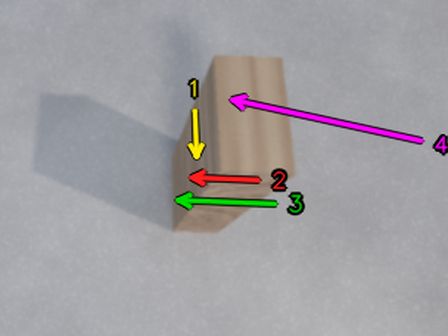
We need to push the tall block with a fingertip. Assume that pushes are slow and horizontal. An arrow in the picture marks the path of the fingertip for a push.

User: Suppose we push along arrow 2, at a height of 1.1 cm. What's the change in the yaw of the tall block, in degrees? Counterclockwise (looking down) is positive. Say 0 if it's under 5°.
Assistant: 49
